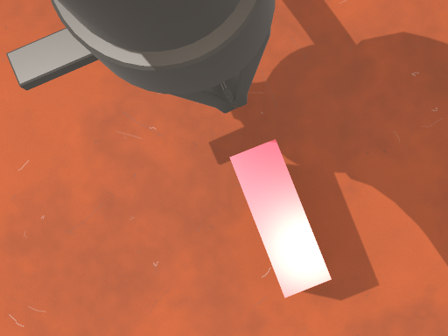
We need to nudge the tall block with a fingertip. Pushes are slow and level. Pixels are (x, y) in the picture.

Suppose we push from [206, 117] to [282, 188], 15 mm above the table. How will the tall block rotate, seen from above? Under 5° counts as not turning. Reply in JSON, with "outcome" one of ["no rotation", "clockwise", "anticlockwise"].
{"outcome": "clockwise"}
